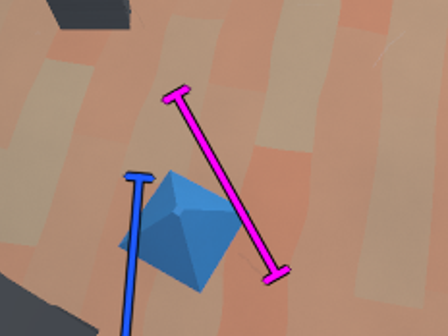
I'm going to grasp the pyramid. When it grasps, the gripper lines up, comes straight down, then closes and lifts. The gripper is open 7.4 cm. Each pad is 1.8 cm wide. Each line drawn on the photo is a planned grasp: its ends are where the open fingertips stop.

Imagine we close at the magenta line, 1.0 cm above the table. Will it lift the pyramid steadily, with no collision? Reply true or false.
false
